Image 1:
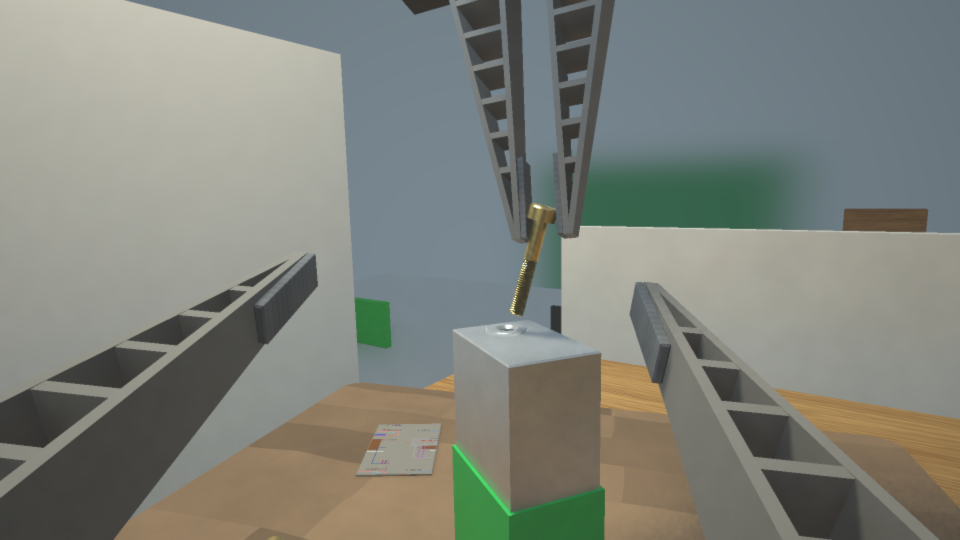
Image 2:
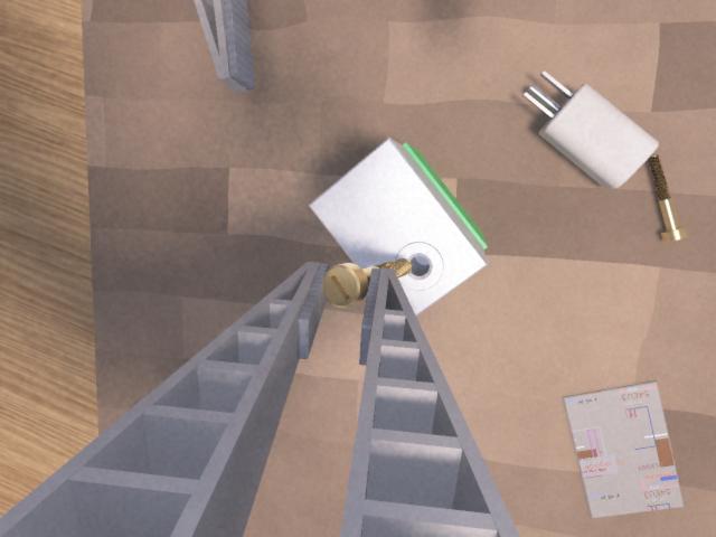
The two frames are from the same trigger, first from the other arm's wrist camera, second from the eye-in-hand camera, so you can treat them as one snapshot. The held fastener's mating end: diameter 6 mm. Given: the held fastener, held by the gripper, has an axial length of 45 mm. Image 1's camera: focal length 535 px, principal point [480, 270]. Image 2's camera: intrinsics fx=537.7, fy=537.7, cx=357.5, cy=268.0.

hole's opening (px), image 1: [506, 327]
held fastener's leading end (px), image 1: [516, 313]
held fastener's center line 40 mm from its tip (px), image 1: [541, 219]
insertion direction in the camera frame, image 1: [0.02, 0.99, 0.15]
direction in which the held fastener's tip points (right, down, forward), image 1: [-0.23, 0.94, 0.24]
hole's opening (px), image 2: [418, 266]
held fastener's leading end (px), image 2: [403, 266]
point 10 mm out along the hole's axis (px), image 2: [416, 271]
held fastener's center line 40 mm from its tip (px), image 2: [349, 283]
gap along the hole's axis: 6 mm
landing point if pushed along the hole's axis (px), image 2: [405, 264]
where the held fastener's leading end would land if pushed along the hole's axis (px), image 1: [516, 328]

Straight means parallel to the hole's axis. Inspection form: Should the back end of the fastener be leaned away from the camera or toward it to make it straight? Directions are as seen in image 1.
The back end should be leaned 5.0° away from the camera.

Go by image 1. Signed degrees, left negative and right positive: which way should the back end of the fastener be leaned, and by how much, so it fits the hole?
-14.7°

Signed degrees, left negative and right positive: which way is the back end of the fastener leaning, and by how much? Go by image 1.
+14.7°

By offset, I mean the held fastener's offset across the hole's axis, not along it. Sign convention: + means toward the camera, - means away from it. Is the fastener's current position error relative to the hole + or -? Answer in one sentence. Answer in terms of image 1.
The error is +.

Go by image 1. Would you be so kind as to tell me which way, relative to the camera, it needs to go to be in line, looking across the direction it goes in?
Away from the camera
